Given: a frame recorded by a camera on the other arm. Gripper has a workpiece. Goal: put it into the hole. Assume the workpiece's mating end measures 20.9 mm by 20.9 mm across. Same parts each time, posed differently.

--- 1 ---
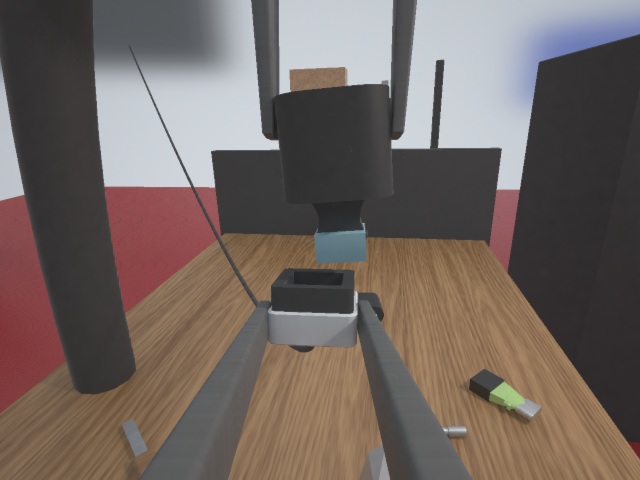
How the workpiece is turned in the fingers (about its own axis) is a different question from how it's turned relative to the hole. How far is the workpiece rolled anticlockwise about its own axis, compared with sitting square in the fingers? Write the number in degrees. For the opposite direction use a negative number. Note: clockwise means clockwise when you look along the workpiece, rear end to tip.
0

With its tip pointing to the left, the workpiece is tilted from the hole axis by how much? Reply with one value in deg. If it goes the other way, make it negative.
-5

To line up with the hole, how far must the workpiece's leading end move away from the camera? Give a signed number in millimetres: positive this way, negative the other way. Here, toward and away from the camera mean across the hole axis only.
-1.8

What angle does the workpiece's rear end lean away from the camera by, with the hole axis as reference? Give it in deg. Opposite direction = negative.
-4
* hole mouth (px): (316, 277)
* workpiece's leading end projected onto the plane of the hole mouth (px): (342, 276)

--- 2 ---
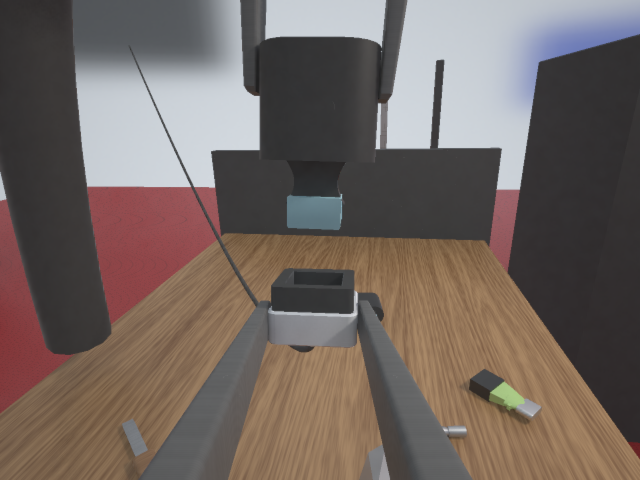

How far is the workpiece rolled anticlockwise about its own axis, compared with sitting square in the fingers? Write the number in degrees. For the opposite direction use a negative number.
0

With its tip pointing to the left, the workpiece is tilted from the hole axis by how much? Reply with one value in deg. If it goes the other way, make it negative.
1

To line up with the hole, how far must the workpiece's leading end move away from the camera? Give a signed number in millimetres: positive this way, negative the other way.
5.6

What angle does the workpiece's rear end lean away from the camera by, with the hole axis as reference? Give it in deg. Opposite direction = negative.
-3
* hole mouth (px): (316, 277)
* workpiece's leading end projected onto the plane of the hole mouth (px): (315, 280)

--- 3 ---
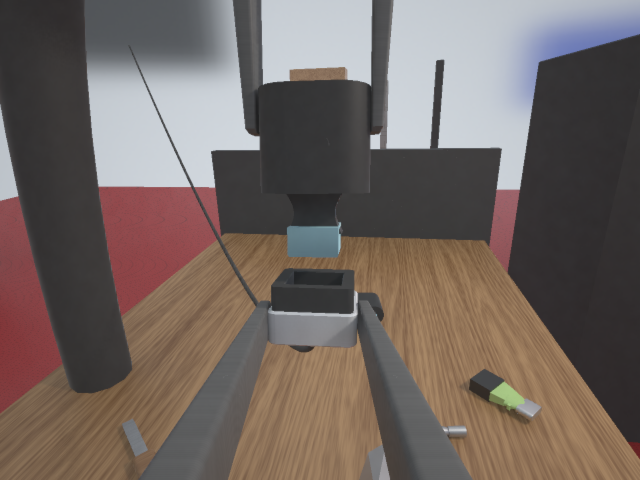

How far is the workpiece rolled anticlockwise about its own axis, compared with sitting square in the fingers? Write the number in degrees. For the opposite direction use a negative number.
0

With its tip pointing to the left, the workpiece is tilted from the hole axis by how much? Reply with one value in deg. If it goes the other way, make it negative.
0

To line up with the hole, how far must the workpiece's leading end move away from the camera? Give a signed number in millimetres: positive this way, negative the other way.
0.1

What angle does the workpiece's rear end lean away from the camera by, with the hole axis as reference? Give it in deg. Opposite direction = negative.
0
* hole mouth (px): (316, 277)
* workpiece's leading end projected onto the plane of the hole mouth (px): (315, 277)

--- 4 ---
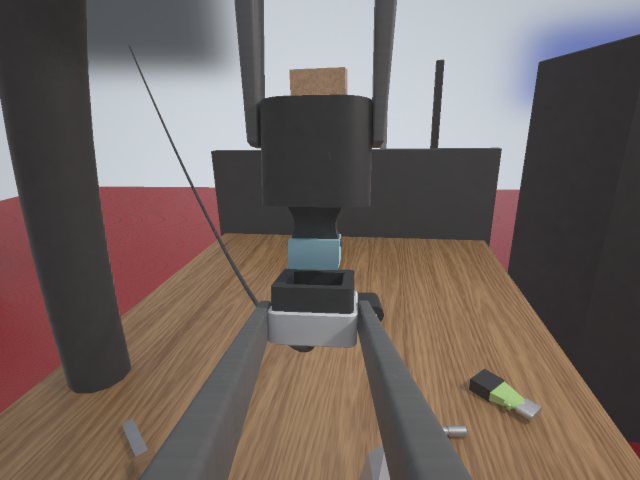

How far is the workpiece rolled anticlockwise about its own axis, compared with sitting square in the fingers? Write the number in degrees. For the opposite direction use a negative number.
0

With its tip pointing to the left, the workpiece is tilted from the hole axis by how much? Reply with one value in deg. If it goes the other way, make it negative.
0

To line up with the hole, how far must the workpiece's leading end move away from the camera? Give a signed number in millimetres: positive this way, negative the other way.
0.0

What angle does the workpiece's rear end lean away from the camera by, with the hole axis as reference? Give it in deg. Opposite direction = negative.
0
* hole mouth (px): (316, 277)
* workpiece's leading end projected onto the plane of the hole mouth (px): (316, 277)

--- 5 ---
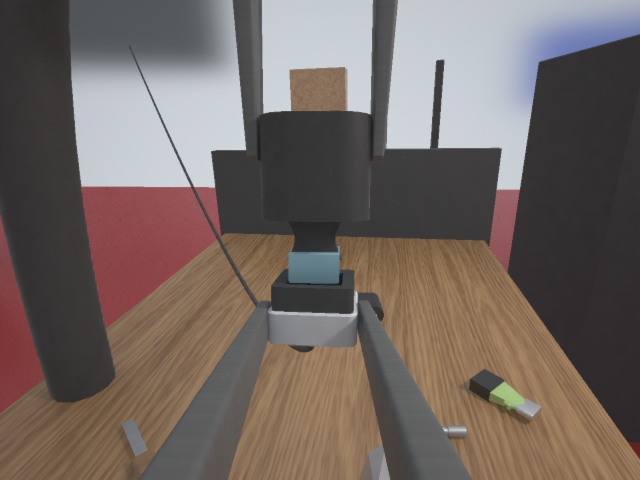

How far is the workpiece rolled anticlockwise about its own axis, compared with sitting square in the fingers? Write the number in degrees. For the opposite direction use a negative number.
0

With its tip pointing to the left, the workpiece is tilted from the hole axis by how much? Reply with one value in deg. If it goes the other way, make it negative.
0

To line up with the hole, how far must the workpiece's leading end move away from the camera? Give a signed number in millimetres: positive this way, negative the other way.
0.2

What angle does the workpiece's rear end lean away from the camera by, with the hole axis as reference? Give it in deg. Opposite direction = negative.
0
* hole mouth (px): (316, 277)
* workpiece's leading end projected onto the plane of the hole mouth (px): (315, 277)

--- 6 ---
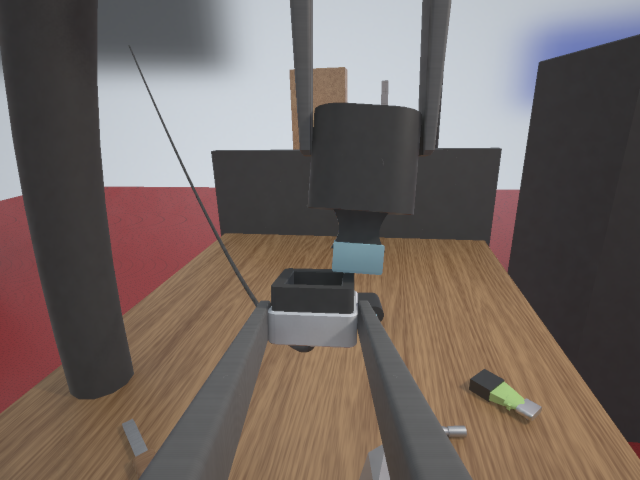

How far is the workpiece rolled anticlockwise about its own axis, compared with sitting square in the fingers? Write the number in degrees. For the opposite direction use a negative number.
0

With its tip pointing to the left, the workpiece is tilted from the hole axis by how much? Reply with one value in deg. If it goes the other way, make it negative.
4

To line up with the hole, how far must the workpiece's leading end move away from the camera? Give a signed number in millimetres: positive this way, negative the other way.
-1.2

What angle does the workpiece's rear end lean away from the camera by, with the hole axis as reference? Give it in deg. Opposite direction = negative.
6
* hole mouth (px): (316, 277)
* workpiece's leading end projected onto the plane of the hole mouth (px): (355, 277)

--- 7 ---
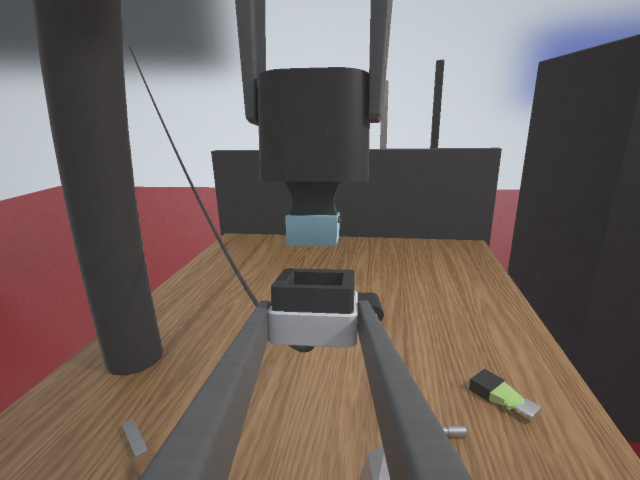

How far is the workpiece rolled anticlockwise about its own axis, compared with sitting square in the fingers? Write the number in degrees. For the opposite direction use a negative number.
6

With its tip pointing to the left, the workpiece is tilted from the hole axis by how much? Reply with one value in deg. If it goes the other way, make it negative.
0

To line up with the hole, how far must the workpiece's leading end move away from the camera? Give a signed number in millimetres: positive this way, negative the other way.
-0.7

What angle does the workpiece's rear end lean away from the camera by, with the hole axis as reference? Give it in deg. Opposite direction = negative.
0
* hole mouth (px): (316, 277)
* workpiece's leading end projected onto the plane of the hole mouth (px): (314, 277)
